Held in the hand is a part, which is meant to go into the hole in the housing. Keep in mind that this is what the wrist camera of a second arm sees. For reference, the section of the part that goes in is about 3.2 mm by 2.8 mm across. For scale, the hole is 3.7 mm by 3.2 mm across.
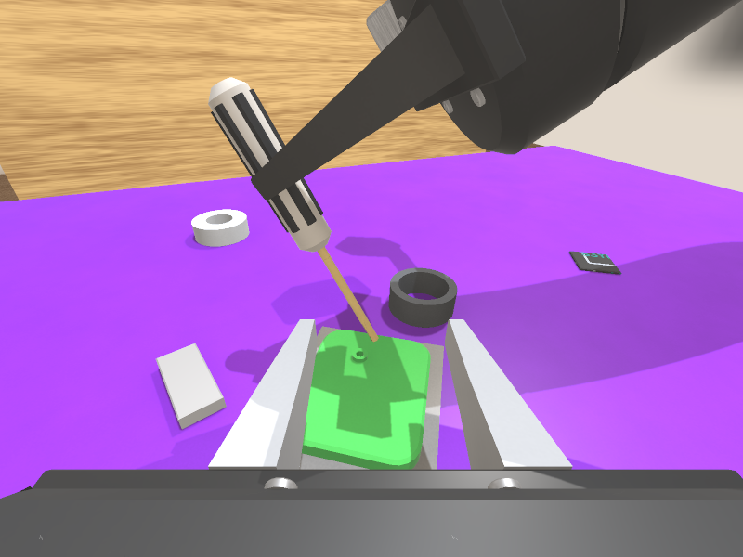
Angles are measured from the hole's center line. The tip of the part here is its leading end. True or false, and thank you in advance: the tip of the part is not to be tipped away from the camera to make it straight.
False

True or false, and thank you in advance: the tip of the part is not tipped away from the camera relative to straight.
True

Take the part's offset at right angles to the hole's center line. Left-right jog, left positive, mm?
6.5 mm

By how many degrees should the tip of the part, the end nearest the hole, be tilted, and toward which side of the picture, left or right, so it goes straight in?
27° to the left

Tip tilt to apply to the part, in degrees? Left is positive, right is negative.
+27°

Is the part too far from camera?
No
